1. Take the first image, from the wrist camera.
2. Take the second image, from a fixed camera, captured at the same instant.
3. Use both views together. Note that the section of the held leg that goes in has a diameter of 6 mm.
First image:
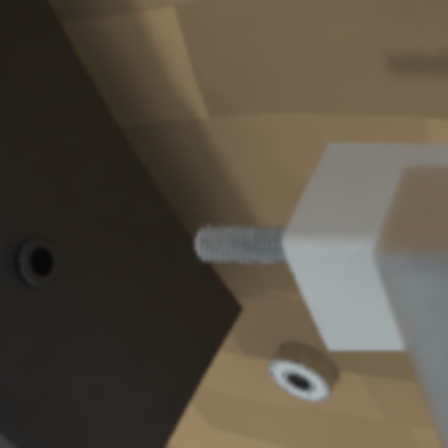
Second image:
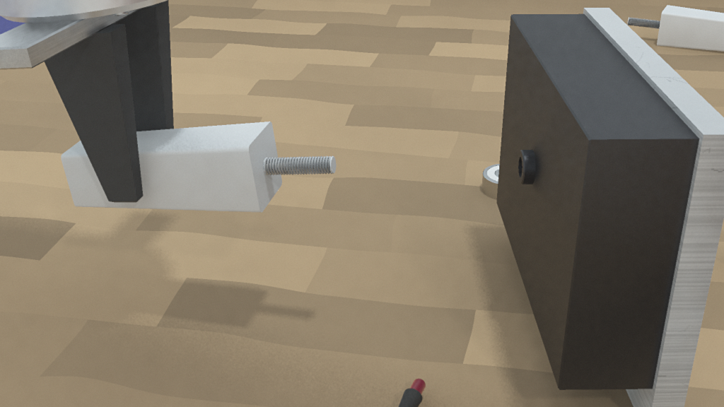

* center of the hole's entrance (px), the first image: (41, 261)
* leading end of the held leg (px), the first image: (204, 243)
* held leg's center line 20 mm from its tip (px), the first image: (309, 245)
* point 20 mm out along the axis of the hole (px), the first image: (86, 256)
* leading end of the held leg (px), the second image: (333, 164)
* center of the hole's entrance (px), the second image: (520, 167)
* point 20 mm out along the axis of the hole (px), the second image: (459, 167)
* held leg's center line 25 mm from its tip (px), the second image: (261, 166)
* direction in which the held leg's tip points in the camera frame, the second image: [0.97, -0.01, -0.25]
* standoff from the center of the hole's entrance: 61.2 mm
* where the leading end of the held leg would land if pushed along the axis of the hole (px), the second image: (521, 163)
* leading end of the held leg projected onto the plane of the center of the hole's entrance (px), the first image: (33, 263)
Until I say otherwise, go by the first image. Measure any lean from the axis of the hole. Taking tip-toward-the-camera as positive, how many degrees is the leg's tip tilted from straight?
14 degrees
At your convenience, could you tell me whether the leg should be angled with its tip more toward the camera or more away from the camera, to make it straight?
Away
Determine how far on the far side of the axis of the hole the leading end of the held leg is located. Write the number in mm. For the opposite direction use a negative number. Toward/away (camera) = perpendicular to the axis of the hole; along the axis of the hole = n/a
-2.2
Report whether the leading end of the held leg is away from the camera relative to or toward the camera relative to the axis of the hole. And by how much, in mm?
2.2 mm toward
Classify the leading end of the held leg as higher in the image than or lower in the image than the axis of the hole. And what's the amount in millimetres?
0.2 mm lower
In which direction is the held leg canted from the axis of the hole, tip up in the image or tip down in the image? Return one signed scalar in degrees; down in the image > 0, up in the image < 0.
-6
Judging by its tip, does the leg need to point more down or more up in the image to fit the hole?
down
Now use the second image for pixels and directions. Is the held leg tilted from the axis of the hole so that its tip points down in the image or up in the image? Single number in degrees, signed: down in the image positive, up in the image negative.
-1
